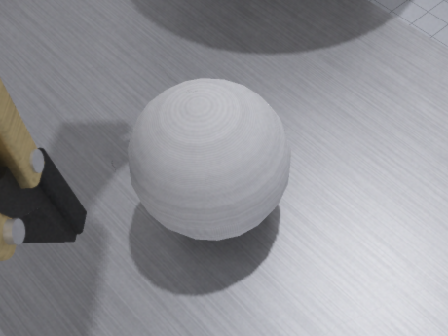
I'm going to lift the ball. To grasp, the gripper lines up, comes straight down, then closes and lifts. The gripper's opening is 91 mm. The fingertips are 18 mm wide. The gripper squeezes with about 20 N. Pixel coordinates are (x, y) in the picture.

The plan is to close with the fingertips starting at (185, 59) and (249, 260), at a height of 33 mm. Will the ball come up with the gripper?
Yes
